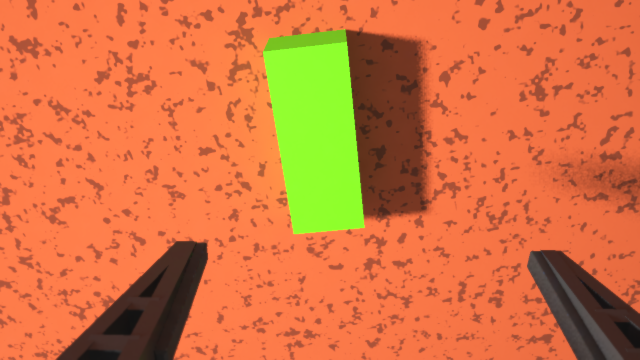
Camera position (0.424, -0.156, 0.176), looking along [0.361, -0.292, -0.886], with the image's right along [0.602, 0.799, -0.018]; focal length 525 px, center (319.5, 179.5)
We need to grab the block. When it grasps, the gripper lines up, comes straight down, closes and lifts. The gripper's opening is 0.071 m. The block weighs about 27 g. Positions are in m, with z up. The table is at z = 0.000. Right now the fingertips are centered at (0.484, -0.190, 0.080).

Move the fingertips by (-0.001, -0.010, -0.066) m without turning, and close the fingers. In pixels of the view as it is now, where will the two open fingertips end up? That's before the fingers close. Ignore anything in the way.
(223, 149) and (433, 154)

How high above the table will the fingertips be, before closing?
0.014 m

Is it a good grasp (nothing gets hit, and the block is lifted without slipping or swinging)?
Yes

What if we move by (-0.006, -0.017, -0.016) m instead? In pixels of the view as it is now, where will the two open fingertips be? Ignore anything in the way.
(156, 230) and (435, 236)

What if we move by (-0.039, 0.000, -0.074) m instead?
(174, 35) and (395, 40)

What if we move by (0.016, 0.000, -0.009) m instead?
(259, 271) and (545, 278)

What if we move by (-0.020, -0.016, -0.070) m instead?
(174, 111) and (386, 116)

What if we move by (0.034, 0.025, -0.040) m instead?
(373, 207) and (611, 212)

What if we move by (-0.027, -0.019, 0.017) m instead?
(13, 256) and (396, 265)
